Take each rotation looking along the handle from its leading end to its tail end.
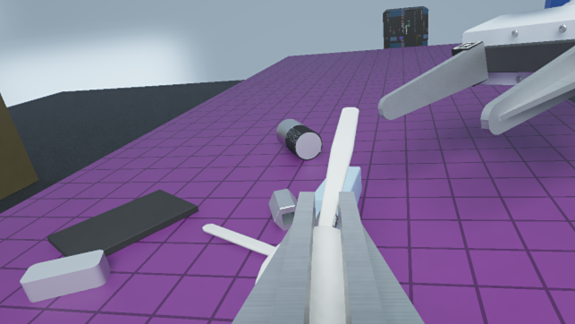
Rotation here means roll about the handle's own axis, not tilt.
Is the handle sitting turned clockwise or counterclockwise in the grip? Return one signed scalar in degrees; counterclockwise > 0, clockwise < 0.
0
